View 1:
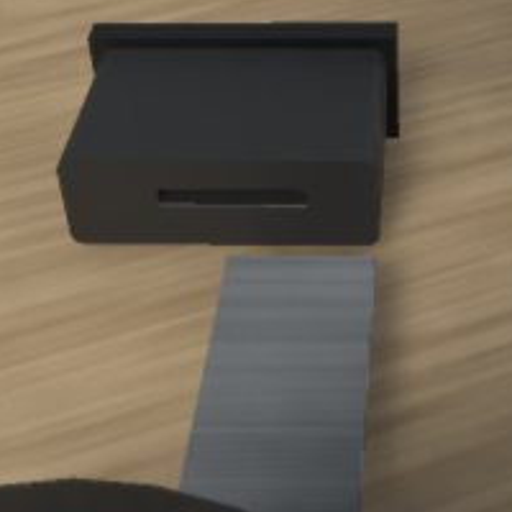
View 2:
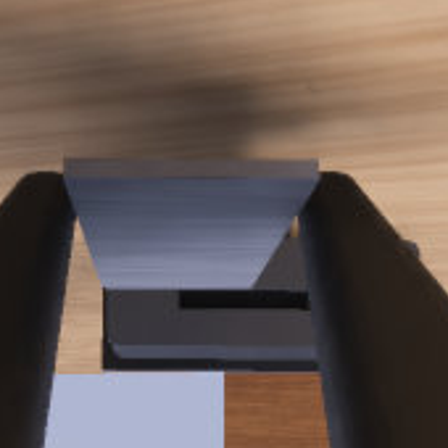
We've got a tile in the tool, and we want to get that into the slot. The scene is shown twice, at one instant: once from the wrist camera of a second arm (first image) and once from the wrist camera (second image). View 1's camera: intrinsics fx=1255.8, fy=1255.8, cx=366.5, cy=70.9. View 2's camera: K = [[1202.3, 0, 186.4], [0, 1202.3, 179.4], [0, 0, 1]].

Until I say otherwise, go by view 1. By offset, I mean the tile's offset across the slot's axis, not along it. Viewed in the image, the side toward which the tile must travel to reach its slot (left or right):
Left

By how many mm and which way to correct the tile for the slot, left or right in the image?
14.6 mm left

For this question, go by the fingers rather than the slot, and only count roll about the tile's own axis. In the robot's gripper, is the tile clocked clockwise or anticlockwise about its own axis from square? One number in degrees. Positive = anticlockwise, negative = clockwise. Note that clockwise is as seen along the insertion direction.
0

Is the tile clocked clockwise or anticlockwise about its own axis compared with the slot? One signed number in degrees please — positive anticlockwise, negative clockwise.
0

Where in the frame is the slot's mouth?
[232, 198]

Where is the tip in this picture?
[301, 260]

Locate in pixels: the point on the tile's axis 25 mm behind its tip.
[287, 364]

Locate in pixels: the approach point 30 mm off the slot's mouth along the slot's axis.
[207, 310]

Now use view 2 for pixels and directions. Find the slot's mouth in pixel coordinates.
[251, 299]

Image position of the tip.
[176, 282]

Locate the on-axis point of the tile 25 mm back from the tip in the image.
[179, 262]

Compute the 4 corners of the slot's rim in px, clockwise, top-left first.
[179, 289], [324, 290], [324, 309], [179, 307]

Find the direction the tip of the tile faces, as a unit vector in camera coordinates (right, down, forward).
[-0.03, 0.21, 0.98]

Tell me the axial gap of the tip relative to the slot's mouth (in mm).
16.0

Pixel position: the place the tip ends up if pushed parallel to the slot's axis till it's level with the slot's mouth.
[175, 292]

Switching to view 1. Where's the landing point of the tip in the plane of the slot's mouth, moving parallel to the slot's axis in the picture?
[309, 202]

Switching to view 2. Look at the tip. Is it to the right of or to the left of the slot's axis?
left
